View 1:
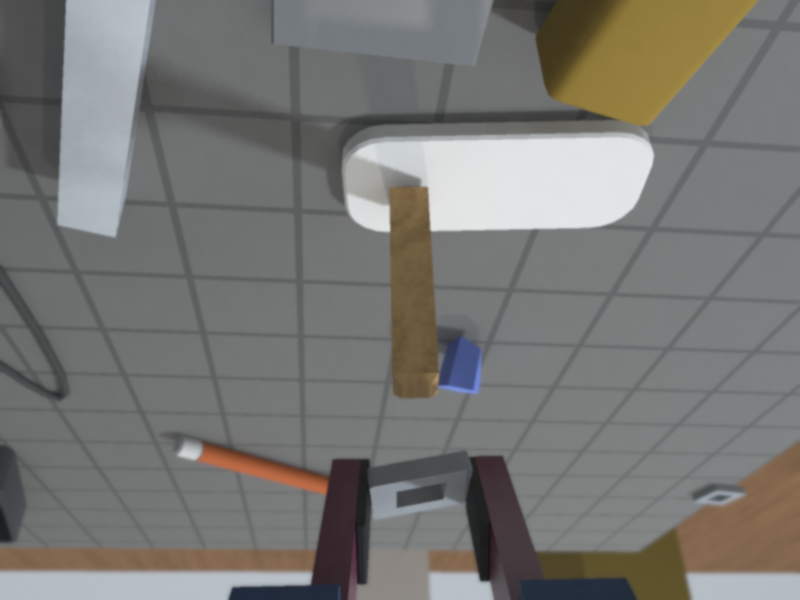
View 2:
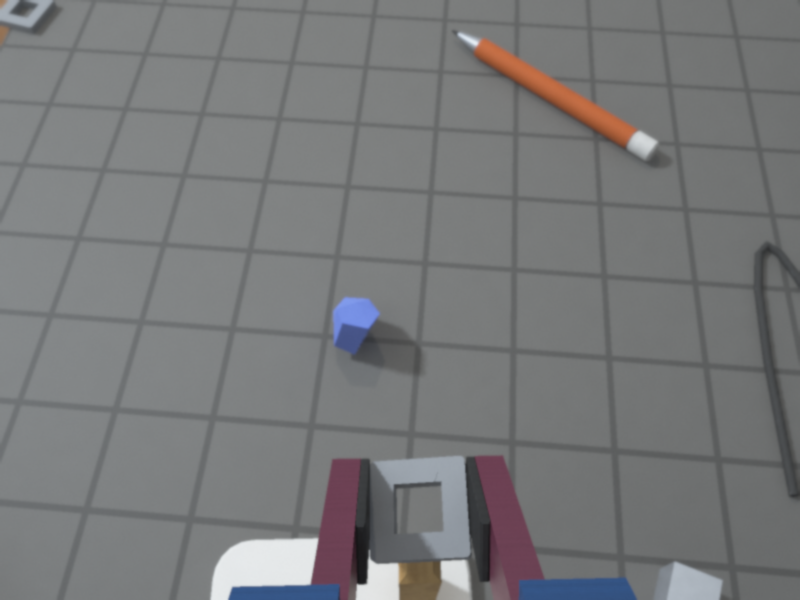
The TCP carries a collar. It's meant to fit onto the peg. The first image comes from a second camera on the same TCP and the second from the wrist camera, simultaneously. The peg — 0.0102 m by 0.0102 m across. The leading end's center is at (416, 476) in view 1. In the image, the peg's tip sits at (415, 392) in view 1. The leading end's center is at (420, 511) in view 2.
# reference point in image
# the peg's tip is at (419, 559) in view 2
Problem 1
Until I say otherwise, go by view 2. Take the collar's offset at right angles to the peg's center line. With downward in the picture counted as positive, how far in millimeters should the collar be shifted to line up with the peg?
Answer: +7.4 mm
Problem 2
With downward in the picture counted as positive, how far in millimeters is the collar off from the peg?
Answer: -7.4 mm
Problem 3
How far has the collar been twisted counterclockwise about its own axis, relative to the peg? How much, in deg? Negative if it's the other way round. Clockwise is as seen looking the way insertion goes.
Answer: 0
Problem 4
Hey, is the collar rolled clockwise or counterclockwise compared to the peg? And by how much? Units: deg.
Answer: 0°
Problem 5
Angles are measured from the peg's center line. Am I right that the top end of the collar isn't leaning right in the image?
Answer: Yes
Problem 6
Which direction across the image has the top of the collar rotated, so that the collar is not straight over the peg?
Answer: Left
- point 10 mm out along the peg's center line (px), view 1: (417, 434)
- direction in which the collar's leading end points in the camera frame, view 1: [-0.18, -0.81, 0.55]
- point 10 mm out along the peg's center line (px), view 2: (420, 551)
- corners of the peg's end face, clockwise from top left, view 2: (406, 546), (432, 545), (433, 572), (406, 573)
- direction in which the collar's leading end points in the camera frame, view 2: [0.17, 0.46, 0.87]
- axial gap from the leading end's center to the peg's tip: 16.8 mm
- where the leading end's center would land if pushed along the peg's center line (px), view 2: (419, 527)
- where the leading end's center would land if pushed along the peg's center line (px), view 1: (414, 406)
